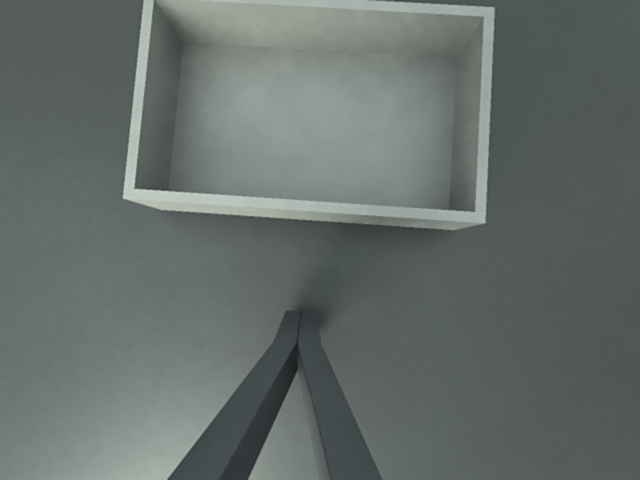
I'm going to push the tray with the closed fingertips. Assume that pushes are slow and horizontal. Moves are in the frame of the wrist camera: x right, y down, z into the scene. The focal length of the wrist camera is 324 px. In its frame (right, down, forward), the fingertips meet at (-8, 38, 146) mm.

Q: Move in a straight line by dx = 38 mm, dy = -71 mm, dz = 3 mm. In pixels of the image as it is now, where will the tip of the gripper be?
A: (383, 169)

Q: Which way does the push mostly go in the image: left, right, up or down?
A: up

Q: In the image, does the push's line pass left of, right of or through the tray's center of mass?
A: Right of it

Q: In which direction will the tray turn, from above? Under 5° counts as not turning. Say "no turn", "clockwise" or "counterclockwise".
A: counterclockwise
